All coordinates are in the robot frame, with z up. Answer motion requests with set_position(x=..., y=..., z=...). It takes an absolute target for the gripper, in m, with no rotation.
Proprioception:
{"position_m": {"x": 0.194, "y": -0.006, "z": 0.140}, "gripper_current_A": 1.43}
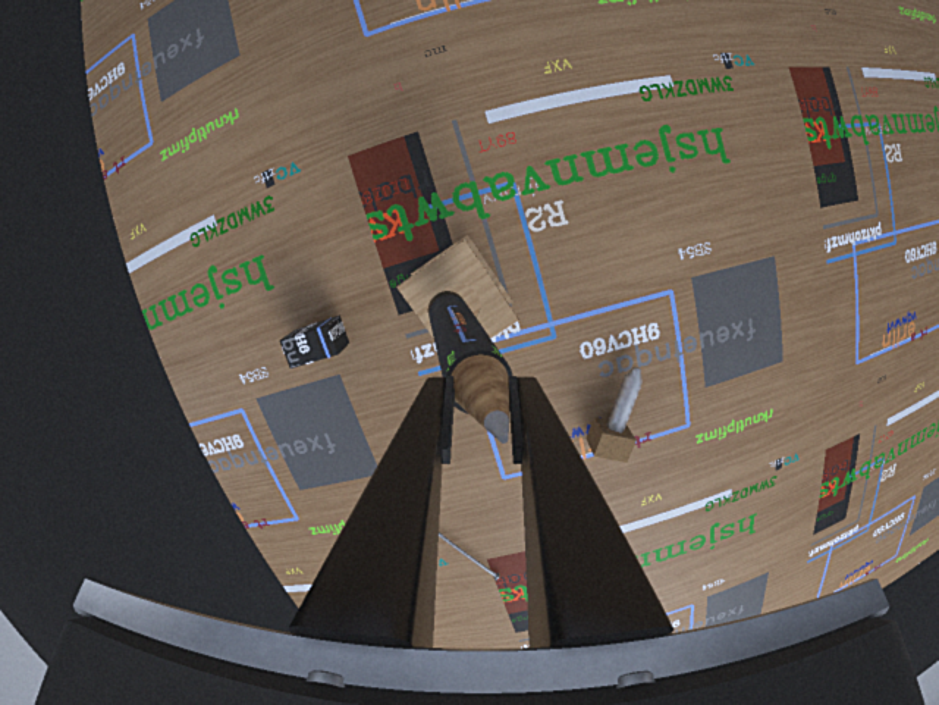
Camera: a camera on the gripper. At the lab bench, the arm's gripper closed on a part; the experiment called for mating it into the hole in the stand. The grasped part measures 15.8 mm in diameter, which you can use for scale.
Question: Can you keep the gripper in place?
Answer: set_position(x=0.194, y=-0.006, z=0.140)
